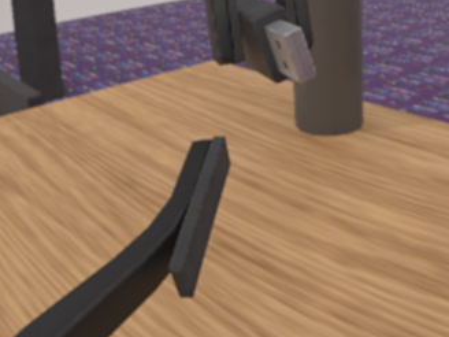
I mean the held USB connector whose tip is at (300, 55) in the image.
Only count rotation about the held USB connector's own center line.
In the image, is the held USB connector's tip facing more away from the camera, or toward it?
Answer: Toward
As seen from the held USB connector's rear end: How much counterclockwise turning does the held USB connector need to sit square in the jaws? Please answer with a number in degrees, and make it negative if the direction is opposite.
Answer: 17
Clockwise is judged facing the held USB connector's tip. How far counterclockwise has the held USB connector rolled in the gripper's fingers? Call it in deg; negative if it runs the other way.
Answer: 17
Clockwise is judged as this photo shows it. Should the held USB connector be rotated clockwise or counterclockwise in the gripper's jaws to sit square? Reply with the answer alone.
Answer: Clockwise
